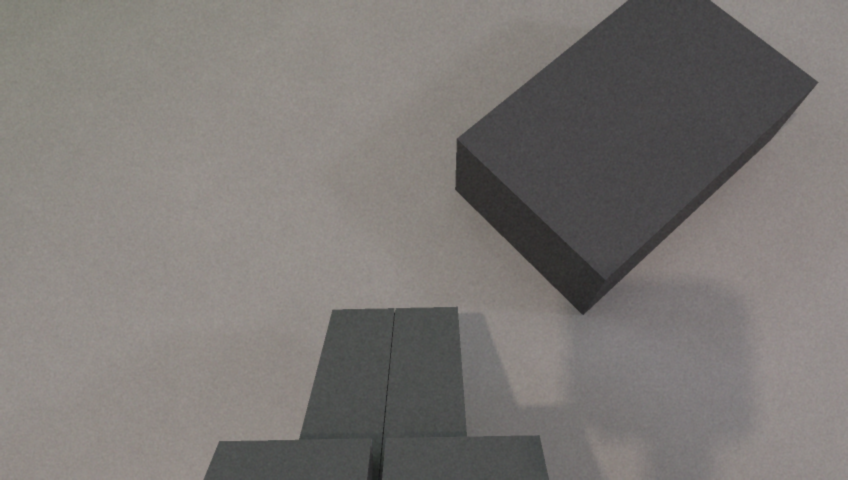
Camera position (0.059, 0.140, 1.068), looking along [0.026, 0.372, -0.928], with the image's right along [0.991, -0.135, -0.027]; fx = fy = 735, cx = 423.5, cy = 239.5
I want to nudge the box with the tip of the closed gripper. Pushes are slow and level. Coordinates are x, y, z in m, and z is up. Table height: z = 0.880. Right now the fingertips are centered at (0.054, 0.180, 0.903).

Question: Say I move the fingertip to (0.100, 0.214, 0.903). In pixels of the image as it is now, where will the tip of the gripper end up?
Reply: (563, 189)

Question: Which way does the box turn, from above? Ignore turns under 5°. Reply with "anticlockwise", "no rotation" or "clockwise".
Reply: no rotation

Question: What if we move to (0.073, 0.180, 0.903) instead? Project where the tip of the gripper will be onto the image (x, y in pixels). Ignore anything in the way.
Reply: (477, 337)
